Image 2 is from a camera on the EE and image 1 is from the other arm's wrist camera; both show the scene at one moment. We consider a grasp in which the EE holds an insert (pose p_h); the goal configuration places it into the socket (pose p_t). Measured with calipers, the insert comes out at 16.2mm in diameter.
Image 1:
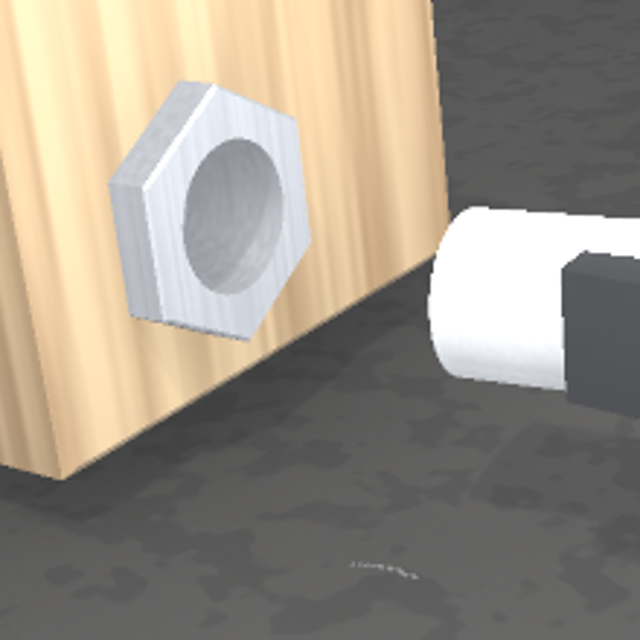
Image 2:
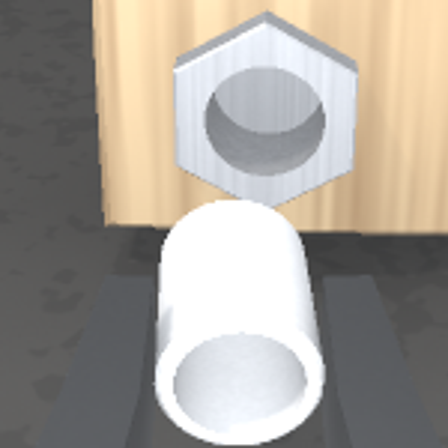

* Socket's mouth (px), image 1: (234, 217)
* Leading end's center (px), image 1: (470, 292)
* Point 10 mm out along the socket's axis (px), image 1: (310, 228)
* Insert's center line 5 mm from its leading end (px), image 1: (517, 297)
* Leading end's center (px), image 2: (232, 263)
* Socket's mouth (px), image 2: (264, 122)
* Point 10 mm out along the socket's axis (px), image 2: (261, 155)
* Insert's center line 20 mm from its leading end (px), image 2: (239, 371)
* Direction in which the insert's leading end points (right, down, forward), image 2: [-0.04, -0.35, 0.94]
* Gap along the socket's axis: 30.6 mm
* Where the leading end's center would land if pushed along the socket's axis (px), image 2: (247, 143)
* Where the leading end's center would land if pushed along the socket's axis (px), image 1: (224, 253)

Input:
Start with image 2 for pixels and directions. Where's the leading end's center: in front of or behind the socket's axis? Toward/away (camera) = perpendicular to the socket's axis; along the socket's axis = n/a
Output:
Behind

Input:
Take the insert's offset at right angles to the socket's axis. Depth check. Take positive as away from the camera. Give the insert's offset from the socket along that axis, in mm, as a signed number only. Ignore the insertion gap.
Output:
+3.4

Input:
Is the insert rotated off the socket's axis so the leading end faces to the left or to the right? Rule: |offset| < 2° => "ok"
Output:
Left

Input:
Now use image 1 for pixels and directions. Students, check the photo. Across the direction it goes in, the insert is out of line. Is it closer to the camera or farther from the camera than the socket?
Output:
Closer

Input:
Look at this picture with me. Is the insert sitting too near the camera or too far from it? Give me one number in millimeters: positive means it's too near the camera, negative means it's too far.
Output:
+0.8 mm
